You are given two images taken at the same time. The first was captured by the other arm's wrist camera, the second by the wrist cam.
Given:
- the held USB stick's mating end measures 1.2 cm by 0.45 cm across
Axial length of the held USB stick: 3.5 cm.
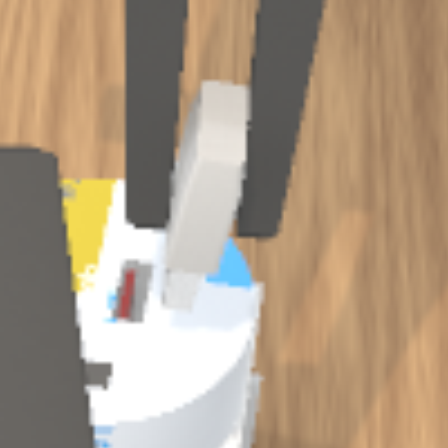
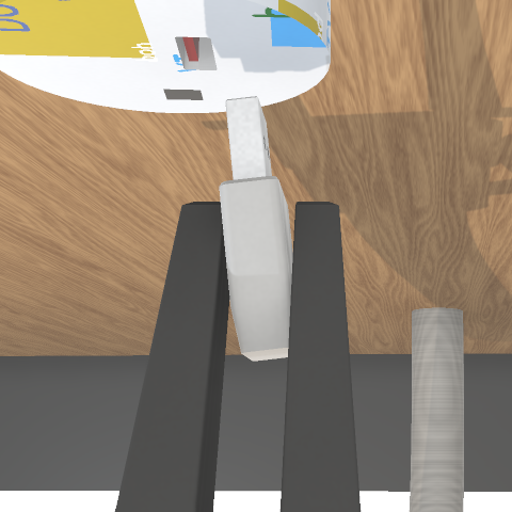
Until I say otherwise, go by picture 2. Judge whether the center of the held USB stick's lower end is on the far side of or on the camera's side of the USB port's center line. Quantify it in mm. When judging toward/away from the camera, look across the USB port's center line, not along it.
Far side, 2.2 mm
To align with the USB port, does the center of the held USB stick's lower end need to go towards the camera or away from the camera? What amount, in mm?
Towards, 2.2 mm
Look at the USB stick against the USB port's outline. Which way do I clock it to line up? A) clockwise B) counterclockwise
A
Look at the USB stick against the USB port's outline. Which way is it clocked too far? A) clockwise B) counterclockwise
B
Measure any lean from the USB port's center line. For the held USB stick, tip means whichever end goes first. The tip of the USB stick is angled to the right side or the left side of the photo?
It is angled to the left side.
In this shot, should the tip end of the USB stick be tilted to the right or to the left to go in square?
It should be tilted to the right.
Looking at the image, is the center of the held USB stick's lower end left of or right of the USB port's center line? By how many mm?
Right, 7.1 mm
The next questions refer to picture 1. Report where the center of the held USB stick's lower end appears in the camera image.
[178, 280]
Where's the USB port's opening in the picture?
[132, 290]
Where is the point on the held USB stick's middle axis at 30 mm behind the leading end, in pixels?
[217, 144]
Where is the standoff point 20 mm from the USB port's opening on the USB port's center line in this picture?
[139, 202]
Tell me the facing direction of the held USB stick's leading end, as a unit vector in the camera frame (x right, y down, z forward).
[-0.09, 0.63, 0.77]
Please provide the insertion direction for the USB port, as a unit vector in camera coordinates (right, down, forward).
[0.03, 0.65, 0.76]
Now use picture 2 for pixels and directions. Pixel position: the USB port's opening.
[196, 54]
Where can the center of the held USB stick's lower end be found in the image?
[246, 110]
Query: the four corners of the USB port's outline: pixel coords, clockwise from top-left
[174, 36], [210, 37], [217, 70], [184, 69]
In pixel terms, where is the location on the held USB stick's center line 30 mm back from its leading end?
[268, 320]
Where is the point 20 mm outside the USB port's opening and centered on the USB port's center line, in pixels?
[192, 193]
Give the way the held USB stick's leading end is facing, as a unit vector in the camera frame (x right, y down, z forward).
[-0.12, -0.98, 0.17]
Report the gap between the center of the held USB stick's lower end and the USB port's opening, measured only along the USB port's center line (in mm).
7.2 mm
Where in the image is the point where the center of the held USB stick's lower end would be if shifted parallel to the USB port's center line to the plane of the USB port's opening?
[247, 62]
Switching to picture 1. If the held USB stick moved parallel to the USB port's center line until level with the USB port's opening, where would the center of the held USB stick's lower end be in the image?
[175, 310]
